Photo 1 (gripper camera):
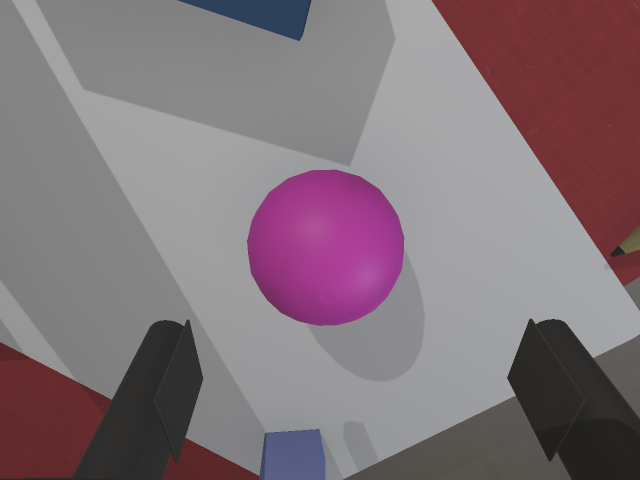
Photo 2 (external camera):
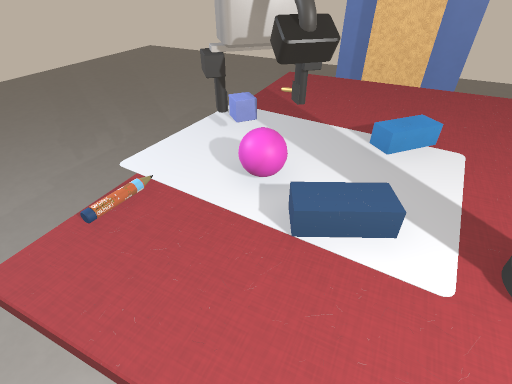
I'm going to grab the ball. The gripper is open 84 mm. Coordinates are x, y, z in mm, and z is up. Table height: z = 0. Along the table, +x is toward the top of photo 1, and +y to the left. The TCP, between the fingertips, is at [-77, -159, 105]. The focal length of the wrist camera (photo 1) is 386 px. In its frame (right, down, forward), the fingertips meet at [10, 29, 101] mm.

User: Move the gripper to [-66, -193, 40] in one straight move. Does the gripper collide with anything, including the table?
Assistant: Yes

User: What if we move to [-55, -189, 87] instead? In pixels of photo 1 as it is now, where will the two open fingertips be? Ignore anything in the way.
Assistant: [311, 243] and [621, 243]

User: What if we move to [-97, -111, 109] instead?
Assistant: [31, 412] and [332, 411]

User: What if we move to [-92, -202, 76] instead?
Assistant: [349, 314] and [592, 314]

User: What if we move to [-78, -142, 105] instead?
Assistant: [133, 353] and [452, 352]

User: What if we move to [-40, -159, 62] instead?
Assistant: [214, 157] and [488, 156]

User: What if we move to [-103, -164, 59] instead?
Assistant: [251, 308] and [462, 307]

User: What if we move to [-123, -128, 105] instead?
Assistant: [123, 449] and [383, 448]
